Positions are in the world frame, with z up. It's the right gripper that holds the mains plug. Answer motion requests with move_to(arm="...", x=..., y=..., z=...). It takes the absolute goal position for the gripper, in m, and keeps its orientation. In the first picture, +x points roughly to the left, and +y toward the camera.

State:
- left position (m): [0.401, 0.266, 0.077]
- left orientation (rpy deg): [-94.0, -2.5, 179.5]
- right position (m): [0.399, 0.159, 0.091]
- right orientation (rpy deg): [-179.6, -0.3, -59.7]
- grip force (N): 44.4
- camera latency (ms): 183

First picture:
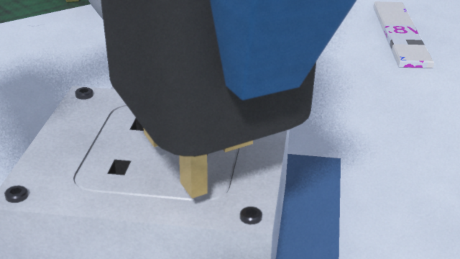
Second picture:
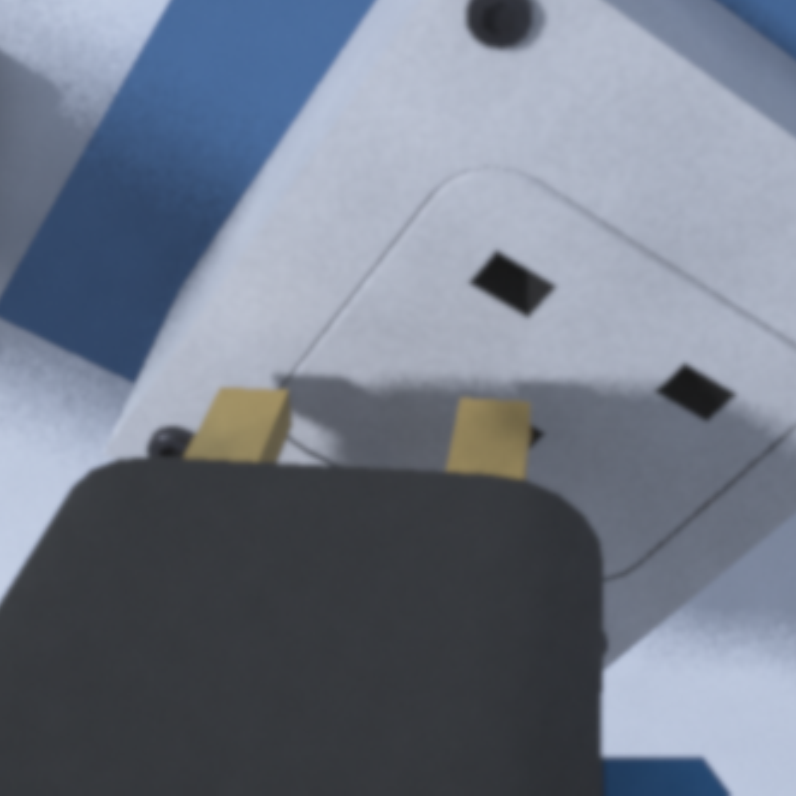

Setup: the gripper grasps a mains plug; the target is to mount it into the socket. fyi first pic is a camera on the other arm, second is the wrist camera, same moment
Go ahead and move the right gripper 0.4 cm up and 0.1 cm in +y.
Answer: move_to(arm="right", x=0.399, y=0.160, z=0.095)
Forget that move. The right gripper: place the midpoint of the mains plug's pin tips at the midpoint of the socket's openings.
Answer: move_to(arm="right", x=0.411, y=0.148, z=0.085)
